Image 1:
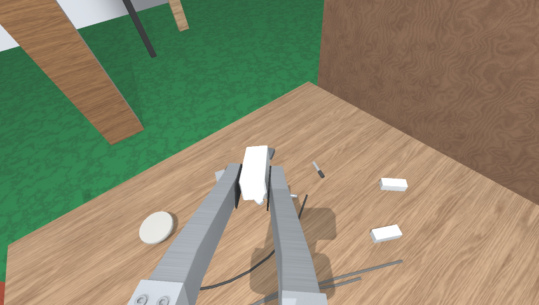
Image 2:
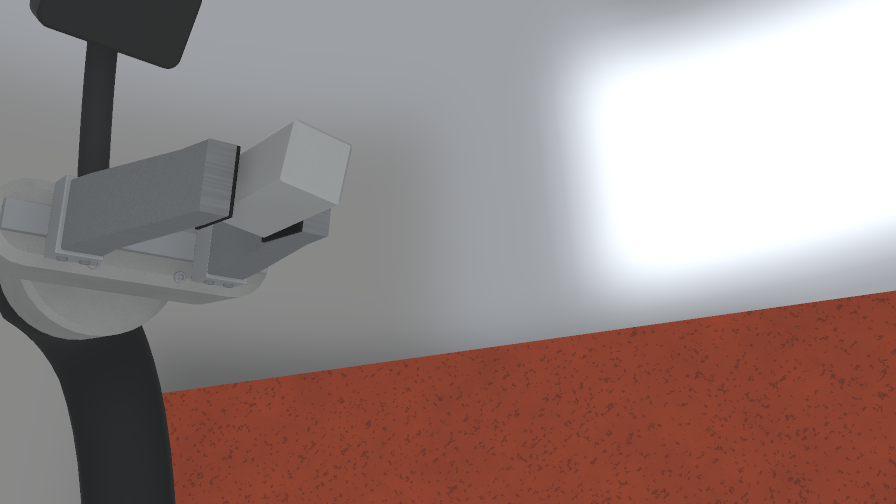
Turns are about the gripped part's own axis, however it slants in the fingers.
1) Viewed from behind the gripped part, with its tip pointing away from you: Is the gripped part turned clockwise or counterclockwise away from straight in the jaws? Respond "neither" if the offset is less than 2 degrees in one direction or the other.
counterclockwise
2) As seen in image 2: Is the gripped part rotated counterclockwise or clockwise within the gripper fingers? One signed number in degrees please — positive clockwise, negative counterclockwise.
10
